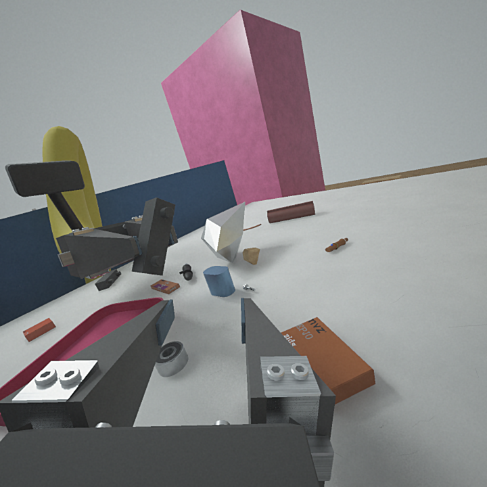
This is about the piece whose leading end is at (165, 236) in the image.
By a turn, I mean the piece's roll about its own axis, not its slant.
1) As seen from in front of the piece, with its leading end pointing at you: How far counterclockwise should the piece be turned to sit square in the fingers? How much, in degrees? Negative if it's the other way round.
+29
